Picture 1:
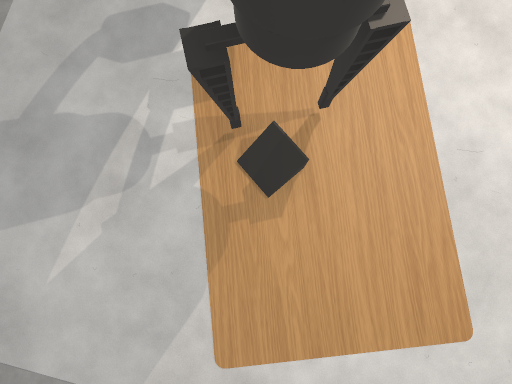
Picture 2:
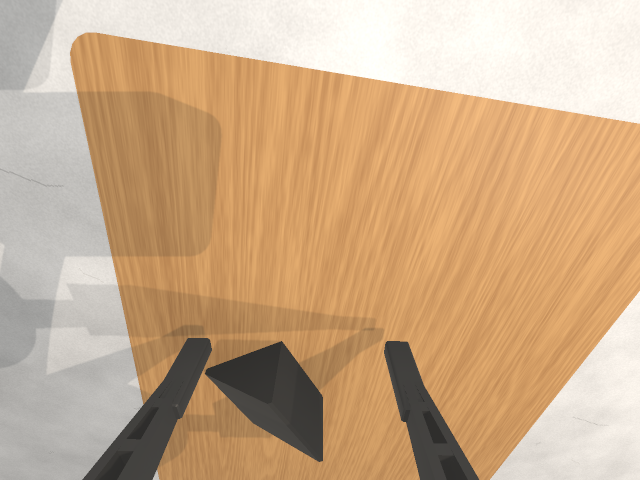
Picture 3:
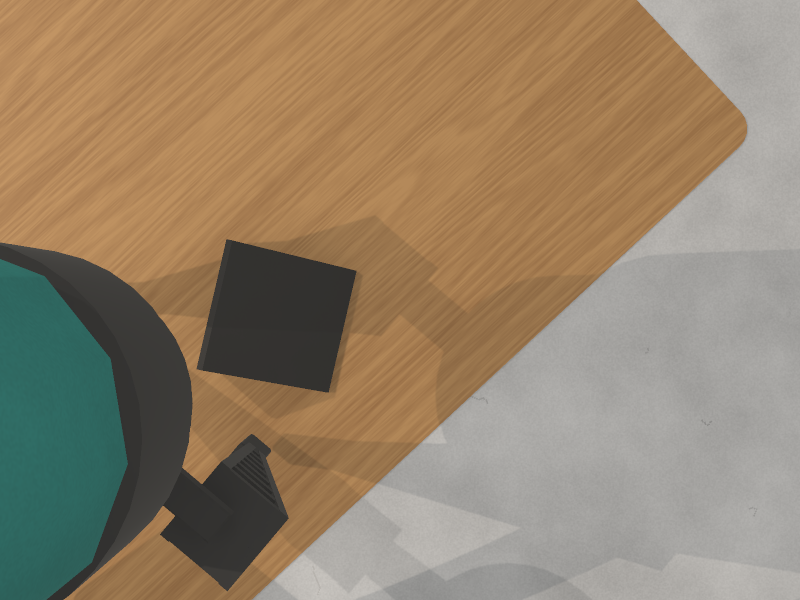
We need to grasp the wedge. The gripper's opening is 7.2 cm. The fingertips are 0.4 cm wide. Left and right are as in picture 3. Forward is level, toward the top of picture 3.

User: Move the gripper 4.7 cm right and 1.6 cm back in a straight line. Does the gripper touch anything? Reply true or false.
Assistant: true
